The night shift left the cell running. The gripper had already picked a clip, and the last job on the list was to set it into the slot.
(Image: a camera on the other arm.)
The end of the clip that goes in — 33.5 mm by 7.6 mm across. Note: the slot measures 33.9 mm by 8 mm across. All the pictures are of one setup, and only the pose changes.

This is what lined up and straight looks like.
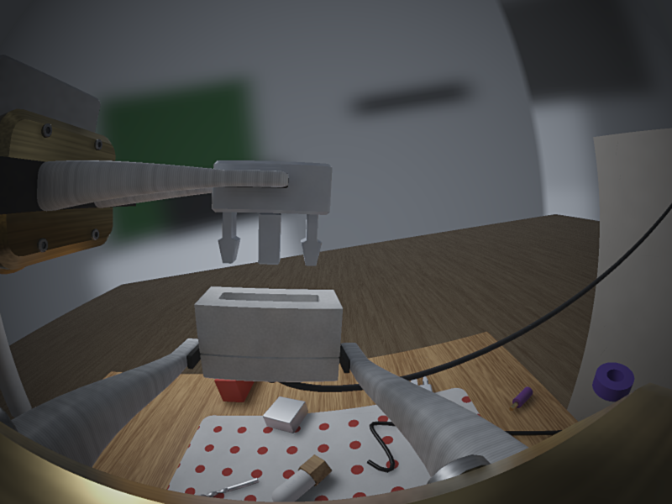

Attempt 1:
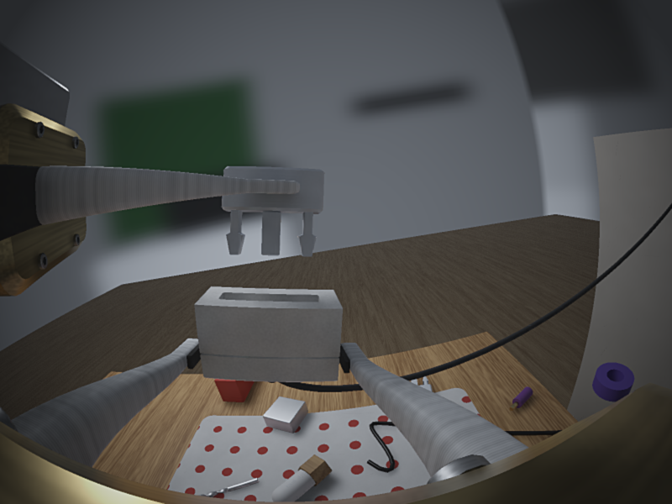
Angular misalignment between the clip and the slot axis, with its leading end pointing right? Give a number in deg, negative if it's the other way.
0
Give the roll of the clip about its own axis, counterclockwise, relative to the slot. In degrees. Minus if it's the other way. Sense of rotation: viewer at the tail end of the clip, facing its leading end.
2
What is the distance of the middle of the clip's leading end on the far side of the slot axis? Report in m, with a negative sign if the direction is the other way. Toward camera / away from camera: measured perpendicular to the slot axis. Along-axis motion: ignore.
0.0133
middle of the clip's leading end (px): (270, 255)

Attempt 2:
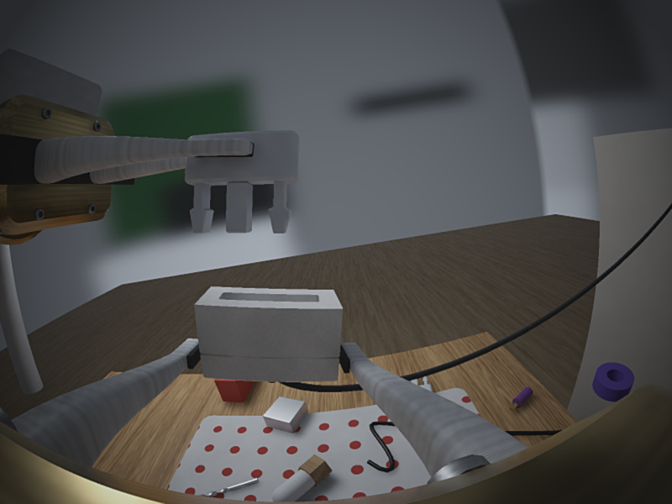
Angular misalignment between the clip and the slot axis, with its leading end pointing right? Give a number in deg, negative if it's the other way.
1
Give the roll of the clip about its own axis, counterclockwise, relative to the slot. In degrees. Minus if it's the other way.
-5
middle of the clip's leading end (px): (239, 232)

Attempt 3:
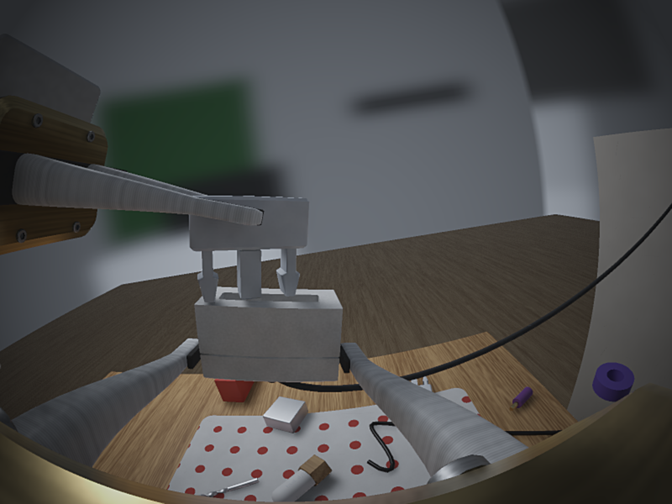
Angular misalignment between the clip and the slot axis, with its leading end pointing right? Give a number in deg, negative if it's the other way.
0
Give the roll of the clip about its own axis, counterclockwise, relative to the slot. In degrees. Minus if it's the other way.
19
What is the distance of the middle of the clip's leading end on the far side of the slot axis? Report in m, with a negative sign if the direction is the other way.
-0.0009
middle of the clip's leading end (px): (249, 295)

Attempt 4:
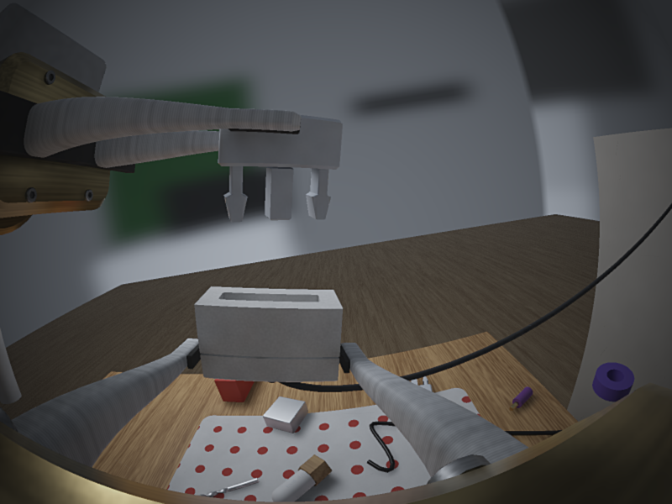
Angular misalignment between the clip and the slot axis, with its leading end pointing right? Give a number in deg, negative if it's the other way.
0
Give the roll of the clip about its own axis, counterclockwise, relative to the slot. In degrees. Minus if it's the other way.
17
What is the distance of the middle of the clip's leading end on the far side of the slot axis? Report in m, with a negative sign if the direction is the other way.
-0.0015
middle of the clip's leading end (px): (277, 218)

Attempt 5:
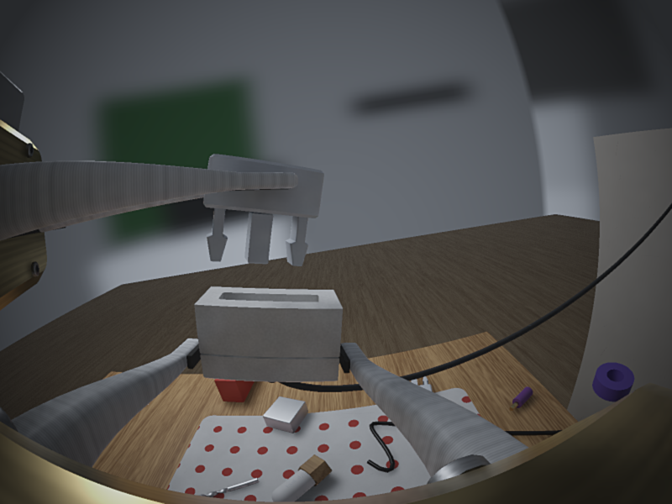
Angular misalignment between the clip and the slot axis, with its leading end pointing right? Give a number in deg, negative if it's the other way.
-5
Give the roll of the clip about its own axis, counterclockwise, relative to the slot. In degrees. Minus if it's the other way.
17
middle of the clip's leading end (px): (255, 261)

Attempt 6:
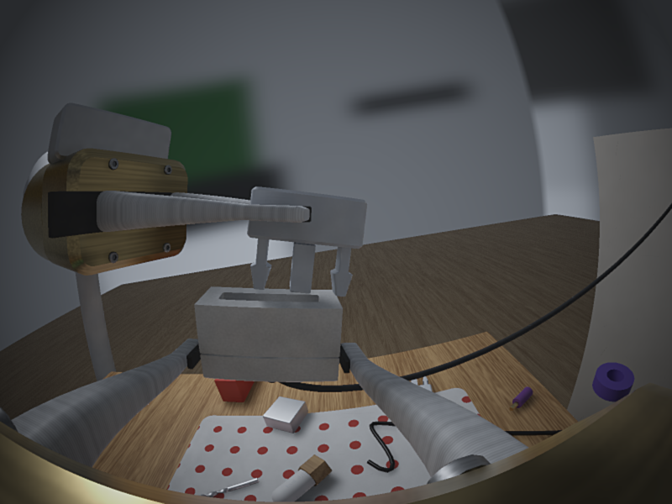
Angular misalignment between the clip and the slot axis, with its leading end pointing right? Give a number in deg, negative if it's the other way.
-4
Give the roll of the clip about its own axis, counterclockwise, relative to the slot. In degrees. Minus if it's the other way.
1
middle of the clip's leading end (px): (299, 290)

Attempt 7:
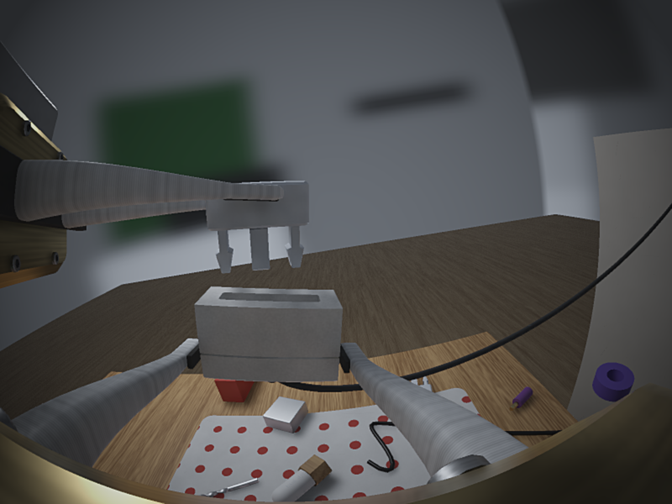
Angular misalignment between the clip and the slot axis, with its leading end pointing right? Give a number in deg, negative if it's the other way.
4
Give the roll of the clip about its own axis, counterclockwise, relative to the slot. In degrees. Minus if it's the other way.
9
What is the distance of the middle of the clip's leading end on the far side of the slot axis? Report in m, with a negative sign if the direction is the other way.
0.0165
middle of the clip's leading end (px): (260, 267)
